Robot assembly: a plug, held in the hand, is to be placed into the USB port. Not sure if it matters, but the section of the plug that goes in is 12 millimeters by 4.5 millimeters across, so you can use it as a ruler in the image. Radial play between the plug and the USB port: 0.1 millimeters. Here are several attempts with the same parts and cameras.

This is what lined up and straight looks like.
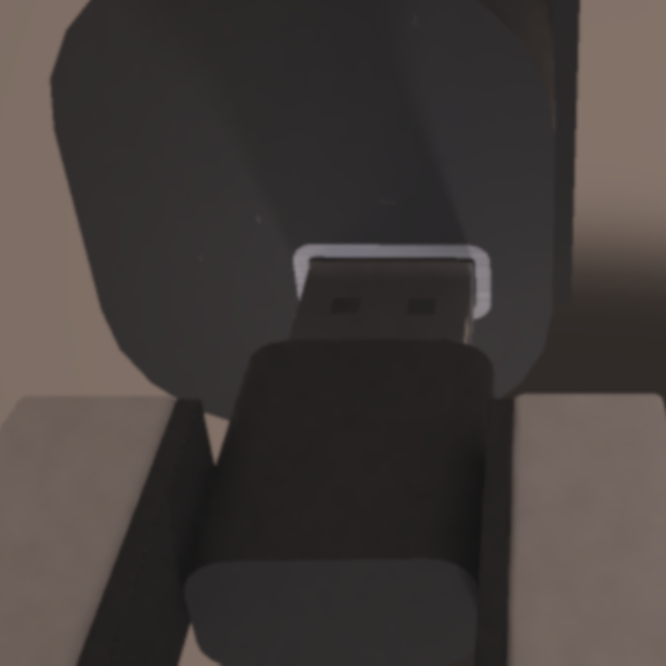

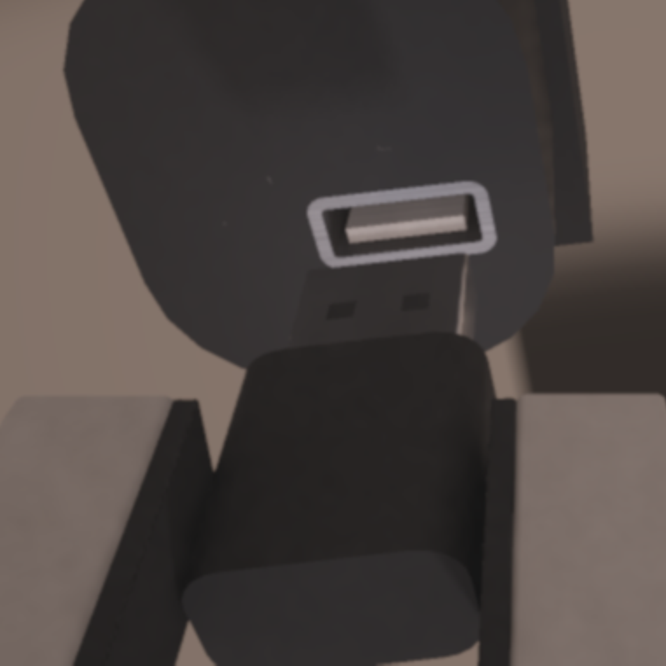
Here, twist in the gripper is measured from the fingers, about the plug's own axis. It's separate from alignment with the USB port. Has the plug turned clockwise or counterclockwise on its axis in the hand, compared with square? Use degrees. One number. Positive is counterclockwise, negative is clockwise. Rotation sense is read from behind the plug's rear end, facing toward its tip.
8

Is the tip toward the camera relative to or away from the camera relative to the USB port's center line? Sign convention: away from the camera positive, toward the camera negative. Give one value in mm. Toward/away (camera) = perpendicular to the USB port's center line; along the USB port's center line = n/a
0.1

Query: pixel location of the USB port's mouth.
[403, 225]

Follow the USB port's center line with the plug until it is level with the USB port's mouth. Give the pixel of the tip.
[403, 226]

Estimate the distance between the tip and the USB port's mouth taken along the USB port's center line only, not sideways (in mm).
7.5 mm
